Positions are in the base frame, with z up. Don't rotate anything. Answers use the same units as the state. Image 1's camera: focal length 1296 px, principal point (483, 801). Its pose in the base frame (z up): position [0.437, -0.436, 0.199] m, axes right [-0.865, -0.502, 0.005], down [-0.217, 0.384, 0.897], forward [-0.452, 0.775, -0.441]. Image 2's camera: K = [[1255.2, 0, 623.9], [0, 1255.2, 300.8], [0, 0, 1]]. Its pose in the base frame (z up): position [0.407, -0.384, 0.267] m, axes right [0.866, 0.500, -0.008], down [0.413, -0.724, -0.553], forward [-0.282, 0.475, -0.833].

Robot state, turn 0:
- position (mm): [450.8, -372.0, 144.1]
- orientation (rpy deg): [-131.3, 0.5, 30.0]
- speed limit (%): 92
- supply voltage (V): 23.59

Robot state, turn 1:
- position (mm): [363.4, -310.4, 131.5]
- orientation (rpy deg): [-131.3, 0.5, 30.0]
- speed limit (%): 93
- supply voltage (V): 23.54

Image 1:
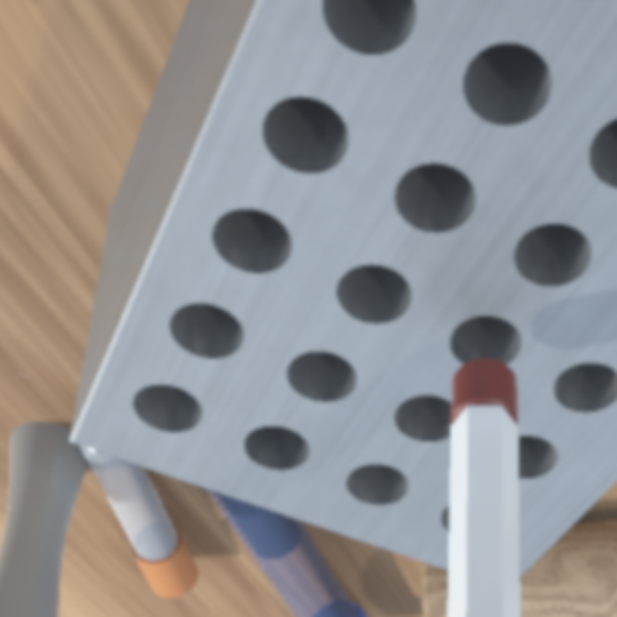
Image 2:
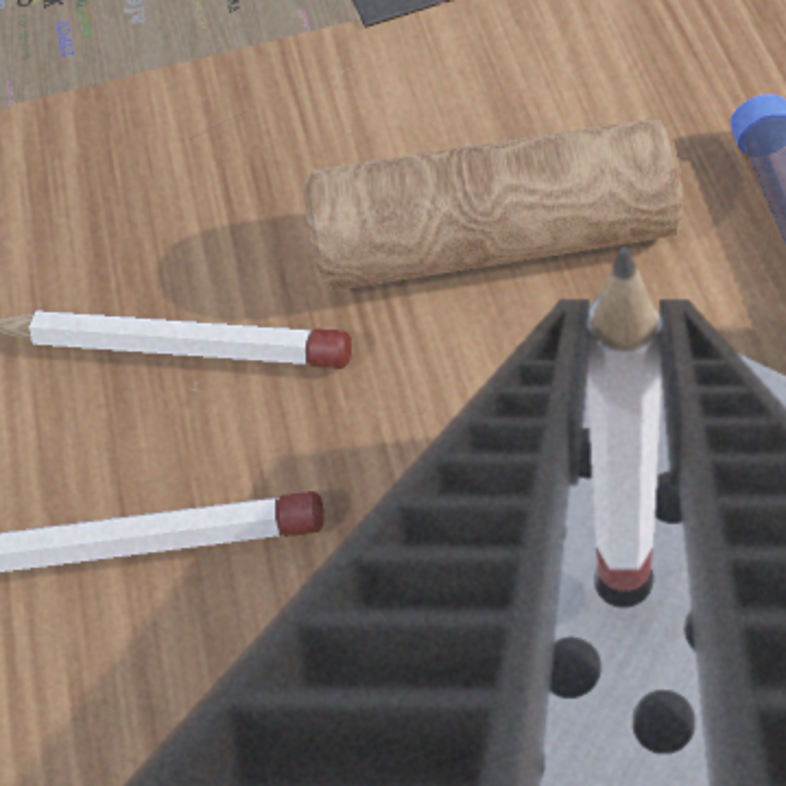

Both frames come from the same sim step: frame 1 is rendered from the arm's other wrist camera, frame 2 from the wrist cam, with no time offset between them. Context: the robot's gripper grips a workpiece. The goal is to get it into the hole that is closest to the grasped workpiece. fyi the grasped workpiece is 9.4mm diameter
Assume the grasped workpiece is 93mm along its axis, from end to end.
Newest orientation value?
[-131.3, 0.5, 30.0]
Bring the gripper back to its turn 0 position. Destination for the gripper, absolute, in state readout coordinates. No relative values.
[450.8, -372.0, 144.1]
